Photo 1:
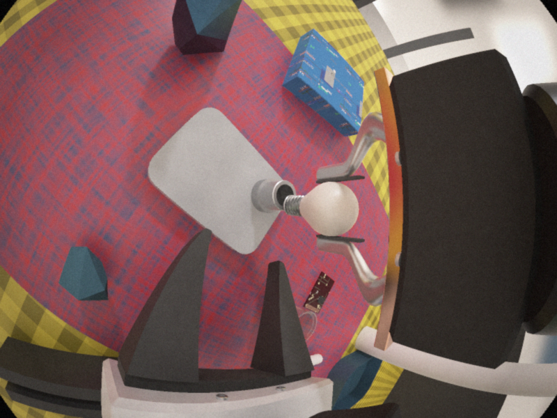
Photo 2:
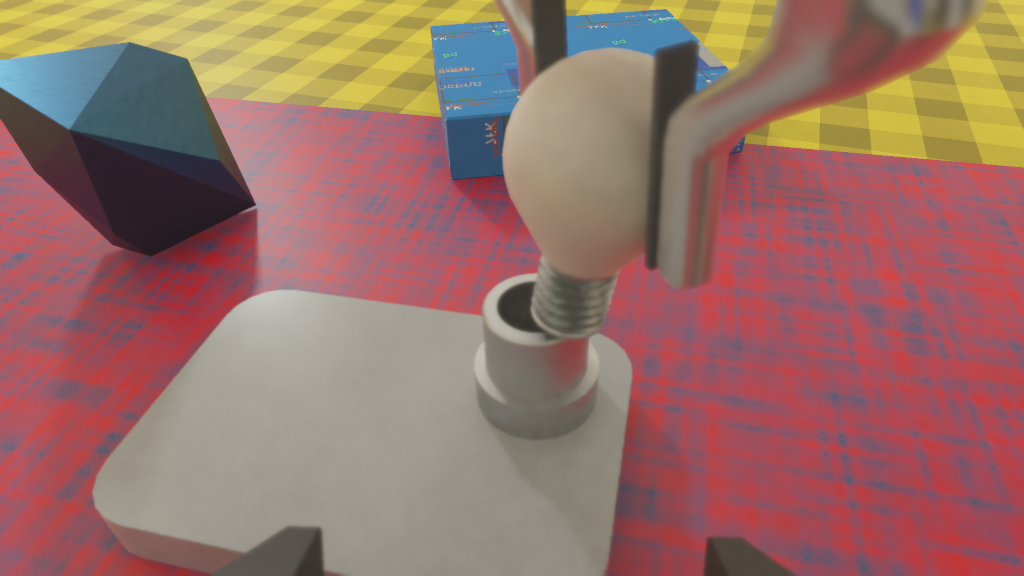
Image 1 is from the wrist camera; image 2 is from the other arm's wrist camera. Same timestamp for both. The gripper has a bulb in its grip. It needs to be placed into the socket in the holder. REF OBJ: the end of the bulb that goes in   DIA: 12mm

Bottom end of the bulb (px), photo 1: [289, 205]
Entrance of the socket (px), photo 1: [285, 195]
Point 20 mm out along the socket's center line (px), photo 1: [310, 195]
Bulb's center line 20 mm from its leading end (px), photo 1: [318, 207]
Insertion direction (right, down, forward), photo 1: [-0.61, -0.04, 0.79]
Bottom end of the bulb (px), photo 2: [567, 316]
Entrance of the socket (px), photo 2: [536, 305]
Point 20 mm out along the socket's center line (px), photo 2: [536, 200]
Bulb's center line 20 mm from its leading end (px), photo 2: [593, 207]
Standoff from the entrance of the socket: 1 mm
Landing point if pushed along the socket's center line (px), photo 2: [566, 320]
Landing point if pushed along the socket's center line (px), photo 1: [288, 204]
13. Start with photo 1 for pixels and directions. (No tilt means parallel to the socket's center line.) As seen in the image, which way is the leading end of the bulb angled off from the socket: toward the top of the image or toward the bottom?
top
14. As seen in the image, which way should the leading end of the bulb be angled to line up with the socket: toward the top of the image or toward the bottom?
bottom
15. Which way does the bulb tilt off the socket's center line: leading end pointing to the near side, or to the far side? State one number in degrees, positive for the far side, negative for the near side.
-9
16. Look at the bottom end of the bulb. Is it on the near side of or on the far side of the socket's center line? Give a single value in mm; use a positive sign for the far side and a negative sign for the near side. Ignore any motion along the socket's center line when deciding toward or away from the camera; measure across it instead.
3
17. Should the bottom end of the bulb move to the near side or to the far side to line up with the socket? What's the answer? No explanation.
Near side
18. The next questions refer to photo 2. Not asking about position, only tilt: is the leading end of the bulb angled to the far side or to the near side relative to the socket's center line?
Near side
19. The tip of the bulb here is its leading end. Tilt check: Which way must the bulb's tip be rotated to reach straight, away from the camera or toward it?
The tip must be rotated 2° away from the camera.
